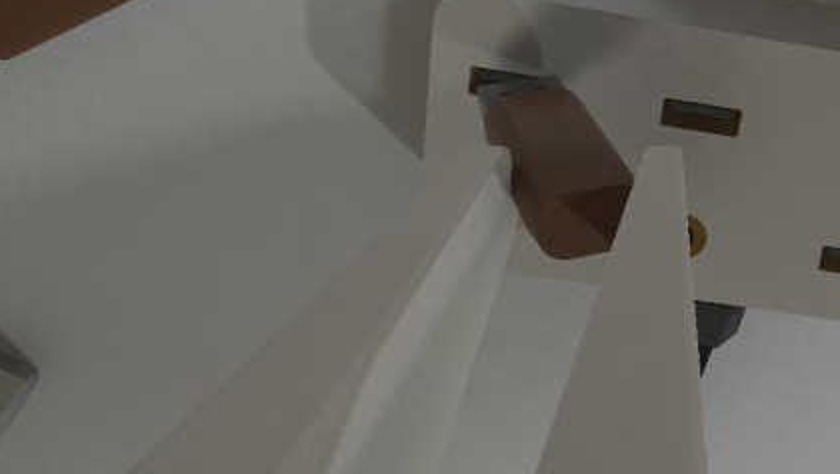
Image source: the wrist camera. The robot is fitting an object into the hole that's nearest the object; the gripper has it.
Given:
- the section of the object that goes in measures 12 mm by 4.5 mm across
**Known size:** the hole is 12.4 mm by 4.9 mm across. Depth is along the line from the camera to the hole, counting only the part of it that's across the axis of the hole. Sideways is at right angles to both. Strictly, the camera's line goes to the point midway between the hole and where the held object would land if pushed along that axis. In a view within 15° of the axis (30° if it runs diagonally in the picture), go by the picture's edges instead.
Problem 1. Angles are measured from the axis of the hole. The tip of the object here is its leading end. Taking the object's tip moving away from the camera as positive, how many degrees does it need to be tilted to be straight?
-15°
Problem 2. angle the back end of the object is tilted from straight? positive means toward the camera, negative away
+15°
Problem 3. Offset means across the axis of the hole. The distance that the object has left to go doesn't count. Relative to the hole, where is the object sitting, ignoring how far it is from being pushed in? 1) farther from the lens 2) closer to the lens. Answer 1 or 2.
2
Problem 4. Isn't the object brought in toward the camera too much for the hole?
Yes
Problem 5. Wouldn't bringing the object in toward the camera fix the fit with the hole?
No
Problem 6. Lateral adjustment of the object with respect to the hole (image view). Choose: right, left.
Left
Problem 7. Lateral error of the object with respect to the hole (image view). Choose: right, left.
Right
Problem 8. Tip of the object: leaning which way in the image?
Left
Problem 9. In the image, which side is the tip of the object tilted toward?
Left
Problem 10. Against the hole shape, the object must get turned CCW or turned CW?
CW
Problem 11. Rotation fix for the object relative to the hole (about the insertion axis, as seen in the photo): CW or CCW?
CW
